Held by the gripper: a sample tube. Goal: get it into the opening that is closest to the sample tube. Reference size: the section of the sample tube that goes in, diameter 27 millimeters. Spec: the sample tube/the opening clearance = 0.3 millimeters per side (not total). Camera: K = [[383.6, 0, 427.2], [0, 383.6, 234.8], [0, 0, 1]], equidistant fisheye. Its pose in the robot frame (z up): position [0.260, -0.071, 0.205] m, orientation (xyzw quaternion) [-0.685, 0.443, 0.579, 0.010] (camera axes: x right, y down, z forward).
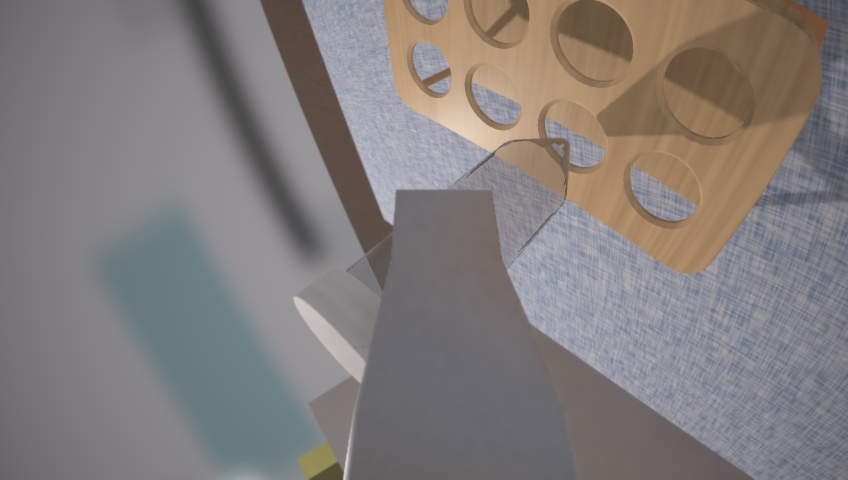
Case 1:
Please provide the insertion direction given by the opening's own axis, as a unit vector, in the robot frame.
[0.00, 0.12, -0.99]
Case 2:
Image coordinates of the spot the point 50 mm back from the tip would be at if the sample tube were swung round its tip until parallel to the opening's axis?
(466, 224)
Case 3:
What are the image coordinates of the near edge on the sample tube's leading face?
(567, 141)
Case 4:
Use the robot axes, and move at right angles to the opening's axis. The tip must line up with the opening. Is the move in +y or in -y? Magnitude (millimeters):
+y, 0.2 mm
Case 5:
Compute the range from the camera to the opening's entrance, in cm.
14.5 cm
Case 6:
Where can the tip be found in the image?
(561, 146)
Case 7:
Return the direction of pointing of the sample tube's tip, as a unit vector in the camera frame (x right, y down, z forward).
[0.66, -0.57, 0.48]
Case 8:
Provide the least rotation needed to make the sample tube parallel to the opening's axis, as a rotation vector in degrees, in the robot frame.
[-5, -4, 0]
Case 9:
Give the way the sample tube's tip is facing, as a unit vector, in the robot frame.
[-0.06, 0.21, -0.98]
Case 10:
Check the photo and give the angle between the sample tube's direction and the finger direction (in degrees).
42 deg
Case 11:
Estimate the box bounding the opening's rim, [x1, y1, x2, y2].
[541, 102, 604, 170]
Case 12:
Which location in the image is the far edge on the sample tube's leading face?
(556, 150)
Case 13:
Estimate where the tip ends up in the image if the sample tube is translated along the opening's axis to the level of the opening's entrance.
(572, 137)
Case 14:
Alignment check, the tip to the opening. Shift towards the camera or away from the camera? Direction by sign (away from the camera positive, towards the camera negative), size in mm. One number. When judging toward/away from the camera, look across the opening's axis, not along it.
0.1
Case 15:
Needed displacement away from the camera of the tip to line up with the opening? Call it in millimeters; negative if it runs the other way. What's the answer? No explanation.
0.1
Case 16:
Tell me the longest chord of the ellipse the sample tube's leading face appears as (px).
19 px
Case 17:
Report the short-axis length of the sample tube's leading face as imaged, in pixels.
15 px
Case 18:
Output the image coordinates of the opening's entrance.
(571, 137)
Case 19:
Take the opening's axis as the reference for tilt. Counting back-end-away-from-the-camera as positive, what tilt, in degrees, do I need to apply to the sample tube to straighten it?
6 degrees
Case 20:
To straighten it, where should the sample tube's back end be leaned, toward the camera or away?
It should be leaned away from the camera.
